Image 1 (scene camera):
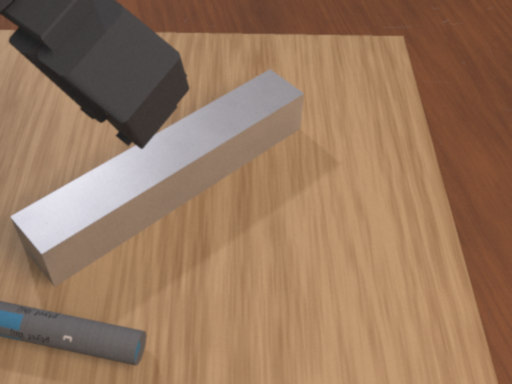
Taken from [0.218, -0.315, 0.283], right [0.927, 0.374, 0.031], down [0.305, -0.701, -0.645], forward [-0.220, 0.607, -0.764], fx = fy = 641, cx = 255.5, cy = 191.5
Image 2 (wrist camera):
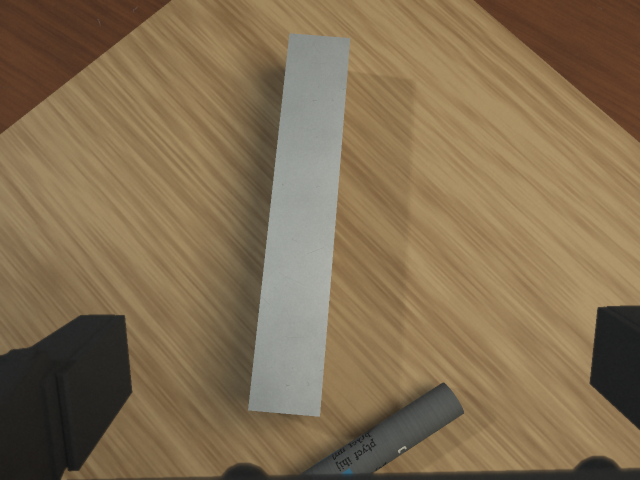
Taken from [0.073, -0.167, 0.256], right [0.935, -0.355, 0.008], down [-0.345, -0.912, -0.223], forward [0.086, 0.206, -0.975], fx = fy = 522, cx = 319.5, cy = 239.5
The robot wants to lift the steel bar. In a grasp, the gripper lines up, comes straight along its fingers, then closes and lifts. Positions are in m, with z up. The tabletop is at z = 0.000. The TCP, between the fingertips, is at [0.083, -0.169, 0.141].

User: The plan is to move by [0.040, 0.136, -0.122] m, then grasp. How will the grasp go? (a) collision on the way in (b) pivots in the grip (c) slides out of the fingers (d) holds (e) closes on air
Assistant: b

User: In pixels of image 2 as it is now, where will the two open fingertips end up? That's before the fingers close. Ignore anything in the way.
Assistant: [215, 68] and [413, 65]

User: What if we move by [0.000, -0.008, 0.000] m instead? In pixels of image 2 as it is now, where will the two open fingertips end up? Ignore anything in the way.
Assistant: [139, 387] and [608, 379]

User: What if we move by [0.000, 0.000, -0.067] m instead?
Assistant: [198, 355] and [491, 350]

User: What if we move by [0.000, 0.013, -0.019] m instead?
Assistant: [141, 304] and [529, 297]

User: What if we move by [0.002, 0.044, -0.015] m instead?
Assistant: [111, 191] and [493, 185]

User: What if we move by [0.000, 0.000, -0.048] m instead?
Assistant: [184, 355] and [511, 349]

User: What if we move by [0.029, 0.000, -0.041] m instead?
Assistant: [271, 320] and [605, 314]
